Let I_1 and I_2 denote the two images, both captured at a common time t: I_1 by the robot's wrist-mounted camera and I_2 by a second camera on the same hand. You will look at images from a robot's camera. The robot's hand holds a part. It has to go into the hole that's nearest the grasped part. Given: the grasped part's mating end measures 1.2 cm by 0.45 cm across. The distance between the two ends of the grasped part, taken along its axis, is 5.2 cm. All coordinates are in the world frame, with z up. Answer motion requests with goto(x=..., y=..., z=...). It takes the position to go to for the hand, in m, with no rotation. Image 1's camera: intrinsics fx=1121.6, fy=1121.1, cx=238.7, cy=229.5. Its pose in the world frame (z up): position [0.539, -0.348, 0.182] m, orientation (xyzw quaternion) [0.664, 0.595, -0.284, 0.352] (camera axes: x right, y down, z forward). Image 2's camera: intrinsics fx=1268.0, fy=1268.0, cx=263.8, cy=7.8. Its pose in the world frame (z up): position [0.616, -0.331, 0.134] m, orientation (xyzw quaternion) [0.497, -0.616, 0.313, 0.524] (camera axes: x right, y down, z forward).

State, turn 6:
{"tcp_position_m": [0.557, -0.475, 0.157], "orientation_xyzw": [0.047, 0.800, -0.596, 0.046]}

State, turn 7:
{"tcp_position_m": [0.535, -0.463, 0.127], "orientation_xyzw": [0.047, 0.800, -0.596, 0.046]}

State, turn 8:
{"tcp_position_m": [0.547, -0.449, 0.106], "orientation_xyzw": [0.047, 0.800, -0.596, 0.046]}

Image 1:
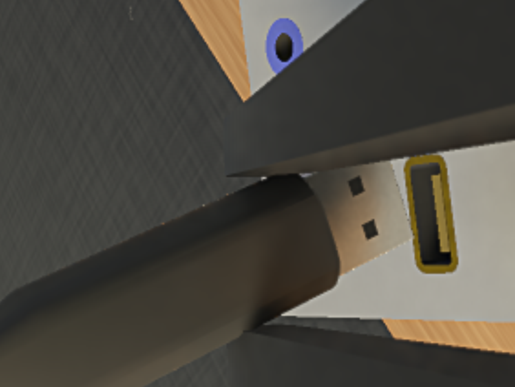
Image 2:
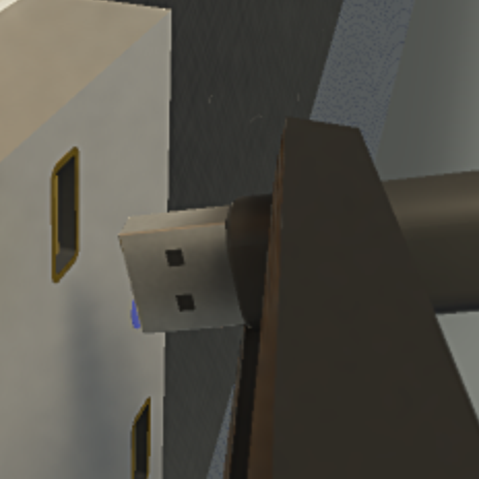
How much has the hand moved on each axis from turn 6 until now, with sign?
[-0.010, 0.026, -0.051]
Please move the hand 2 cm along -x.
goto(x=0.527, y=-0.449, z=0.106)
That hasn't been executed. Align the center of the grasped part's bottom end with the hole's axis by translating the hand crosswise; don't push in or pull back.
goto(x=0.551, y=-0.452, z=0.106)
